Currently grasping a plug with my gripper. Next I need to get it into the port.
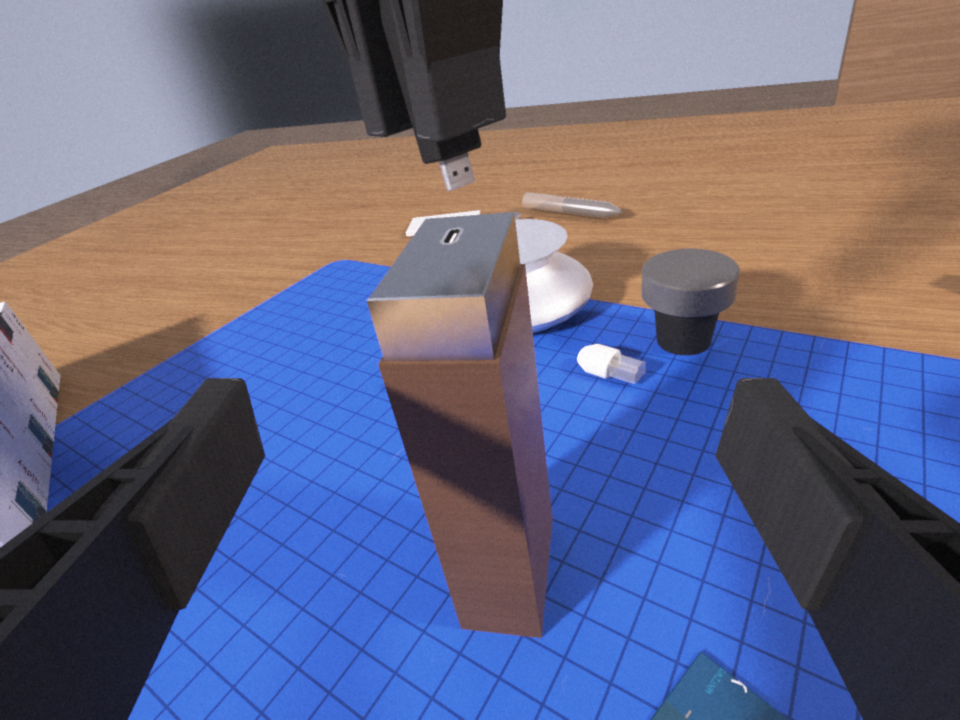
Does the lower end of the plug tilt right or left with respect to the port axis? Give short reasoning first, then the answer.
Lower end at (461, 186)
10 mm back along its center line: (449, 142)
If it were straight, that would be at (454, 142)
The difference has a component of 4.3 px left
At about 4.38 px/mm, that's 4.3 / 4.38 = 1.0 mm
Its back end leans asin(1.0 / 10) = 6° that way, so its lower end points right
Answer: Right

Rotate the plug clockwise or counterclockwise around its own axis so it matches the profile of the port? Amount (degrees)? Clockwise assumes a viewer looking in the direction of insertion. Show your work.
Across its lower end, its midline runs from (448, 191) to (473, 181)
Matched to the port, that would run from (457, 189) to (465, 182)
So it's rolled about 35° clockwise
Answer: 35° counterclockwise

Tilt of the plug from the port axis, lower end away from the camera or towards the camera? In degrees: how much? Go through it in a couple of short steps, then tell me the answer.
If it were straight, the plug would be seen about 74° from end-on
It's seen about 83° from end-on
Its back end leans 83 - 74 = 9° away from the camera, so its lower end points towards the camera
Answer: 9° towards

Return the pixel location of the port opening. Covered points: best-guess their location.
(452, 235)

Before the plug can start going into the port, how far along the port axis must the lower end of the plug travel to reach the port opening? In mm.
11.3 mm

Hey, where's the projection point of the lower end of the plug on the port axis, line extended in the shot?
(443, 190)

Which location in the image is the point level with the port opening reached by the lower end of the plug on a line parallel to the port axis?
(468, 231)
